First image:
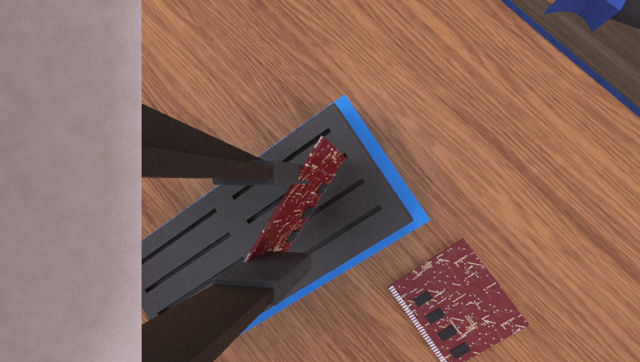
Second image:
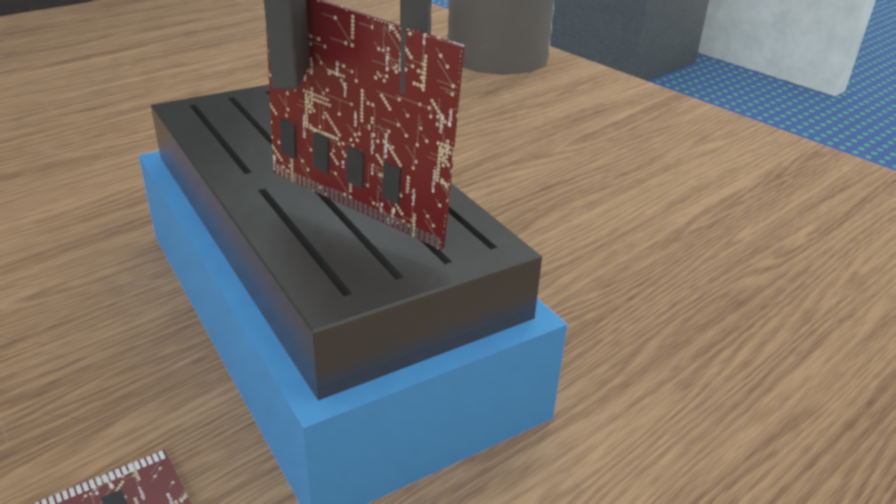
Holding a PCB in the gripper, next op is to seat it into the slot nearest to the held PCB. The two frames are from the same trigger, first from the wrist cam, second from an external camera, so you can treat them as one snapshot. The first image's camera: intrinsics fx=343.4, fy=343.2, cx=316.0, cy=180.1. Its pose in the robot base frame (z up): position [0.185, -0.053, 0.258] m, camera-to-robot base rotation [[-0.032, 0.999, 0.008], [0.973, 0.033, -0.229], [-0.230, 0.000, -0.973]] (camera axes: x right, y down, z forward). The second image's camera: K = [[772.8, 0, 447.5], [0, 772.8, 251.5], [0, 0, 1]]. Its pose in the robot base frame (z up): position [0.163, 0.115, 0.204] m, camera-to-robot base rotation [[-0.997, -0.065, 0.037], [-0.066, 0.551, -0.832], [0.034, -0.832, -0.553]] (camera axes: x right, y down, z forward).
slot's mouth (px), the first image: (311, 214)
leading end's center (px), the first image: (310, 211)
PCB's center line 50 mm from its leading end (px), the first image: (283, 216)
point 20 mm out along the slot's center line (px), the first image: (301, 218)
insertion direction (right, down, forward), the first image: [0.23, 0.00, 0.97]
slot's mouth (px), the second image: (348, 223)
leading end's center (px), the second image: (354, 208)
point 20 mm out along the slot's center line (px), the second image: (346, 169)
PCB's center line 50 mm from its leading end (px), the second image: (356, 60)
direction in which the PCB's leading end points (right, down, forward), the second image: [-0.08, 0.81, 0.58]
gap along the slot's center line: 6.8 mm
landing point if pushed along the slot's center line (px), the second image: (355, 226)
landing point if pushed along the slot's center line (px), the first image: (313, 210)

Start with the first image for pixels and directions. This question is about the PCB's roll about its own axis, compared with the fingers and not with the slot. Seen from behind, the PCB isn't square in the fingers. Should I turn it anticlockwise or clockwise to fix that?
anticlockwise

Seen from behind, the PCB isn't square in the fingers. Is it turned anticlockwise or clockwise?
clockwise

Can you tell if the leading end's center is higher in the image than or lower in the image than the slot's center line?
higher

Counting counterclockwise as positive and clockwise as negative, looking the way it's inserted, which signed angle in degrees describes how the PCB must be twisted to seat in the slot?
-25°

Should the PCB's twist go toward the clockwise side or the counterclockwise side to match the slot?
clockwise

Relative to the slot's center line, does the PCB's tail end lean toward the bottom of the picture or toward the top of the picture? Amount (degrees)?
up, 3°

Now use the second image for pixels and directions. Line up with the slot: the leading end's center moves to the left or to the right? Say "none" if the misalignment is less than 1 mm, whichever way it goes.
left

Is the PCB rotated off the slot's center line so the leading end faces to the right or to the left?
left

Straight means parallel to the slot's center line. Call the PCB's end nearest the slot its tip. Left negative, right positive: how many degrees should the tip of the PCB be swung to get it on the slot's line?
3°
